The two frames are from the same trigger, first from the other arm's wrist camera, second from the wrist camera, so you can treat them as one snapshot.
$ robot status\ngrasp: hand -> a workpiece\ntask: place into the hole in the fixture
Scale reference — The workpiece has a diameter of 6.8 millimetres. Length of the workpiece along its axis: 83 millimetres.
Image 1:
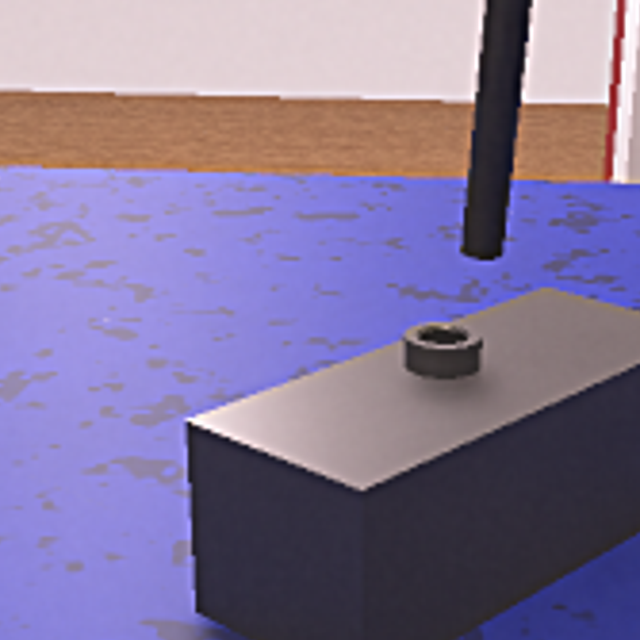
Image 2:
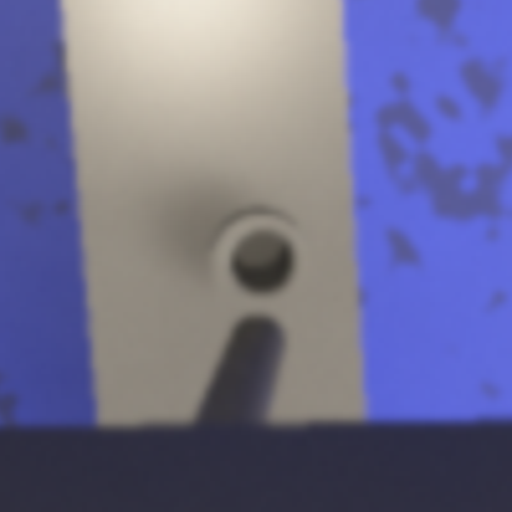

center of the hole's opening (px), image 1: (443, 334)
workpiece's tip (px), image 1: (481, 251)
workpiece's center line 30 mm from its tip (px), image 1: (502, 59)
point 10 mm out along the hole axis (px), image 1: (445, 273)
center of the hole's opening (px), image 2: (261, 262)
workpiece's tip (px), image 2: (258, 341)
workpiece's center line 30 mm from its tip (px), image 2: (237, 403)
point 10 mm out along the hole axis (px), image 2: (265, 278)
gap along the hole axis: 12.2 mm
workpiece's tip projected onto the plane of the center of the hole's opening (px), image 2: (253, 318)
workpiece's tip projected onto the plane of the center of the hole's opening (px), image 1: (478, 326)

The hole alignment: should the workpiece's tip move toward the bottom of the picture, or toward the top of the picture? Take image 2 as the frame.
up

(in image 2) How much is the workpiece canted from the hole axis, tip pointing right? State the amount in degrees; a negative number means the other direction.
7

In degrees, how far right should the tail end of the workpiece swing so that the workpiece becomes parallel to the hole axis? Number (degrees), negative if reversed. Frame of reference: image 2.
7
